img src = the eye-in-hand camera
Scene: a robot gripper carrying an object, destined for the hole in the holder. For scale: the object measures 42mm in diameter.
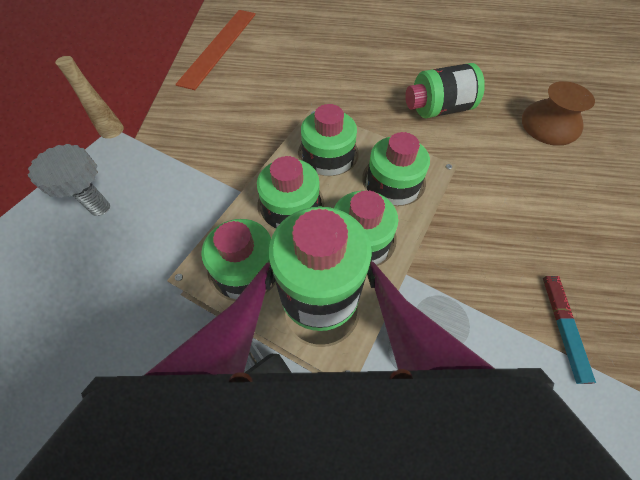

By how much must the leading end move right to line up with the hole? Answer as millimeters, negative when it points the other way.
1
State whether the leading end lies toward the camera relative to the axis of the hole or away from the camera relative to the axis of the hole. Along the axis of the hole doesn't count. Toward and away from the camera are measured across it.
Toward
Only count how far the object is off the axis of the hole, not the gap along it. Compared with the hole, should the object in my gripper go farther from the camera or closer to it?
It should go farther from the camera.
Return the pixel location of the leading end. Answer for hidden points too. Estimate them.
(320, 292)
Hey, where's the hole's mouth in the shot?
(321, 306)
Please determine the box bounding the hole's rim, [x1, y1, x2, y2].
[284, 273, 357, 343]
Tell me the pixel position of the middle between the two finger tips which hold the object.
(320, 265)
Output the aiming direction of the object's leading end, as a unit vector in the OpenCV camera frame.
[-0.02, 0.50, 0.87]
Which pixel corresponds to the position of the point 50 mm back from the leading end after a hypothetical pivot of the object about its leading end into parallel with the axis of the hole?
(319, 248)
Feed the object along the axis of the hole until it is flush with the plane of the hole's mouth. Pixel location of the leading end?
(320, 312)
